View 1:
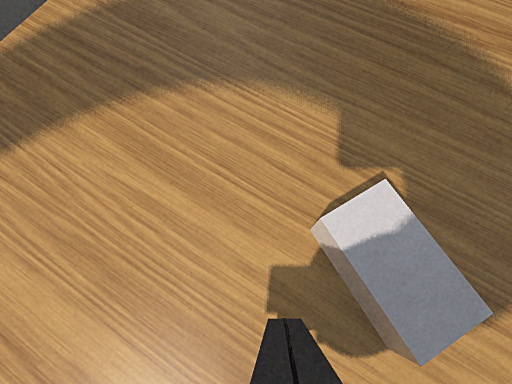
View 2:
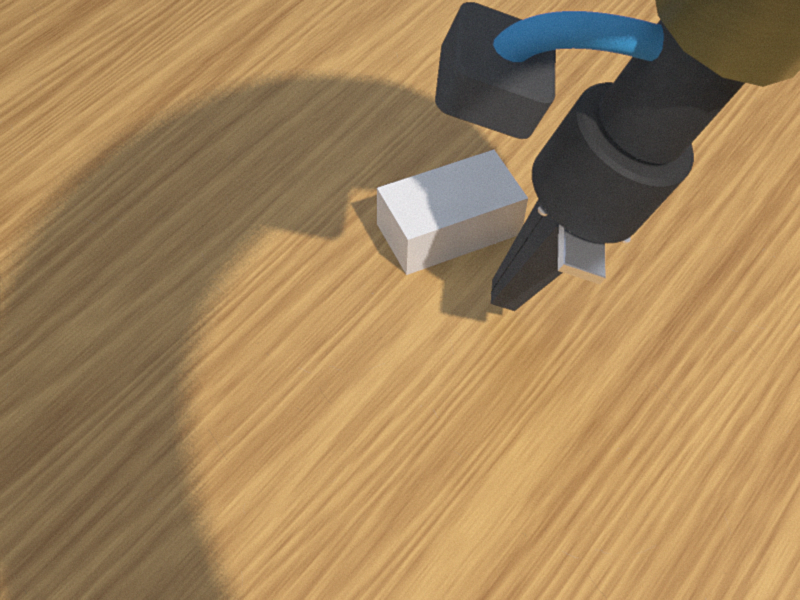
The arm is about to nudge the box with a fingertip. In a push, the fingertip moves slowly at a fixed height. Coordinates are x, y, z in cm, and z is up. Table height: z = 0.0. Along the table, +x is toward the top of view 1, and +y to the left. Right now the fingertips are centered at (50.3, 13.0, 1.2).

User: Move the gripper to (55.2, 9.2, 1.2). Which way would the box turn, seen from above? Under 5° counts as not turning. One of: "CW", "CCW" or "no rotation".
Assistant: CW
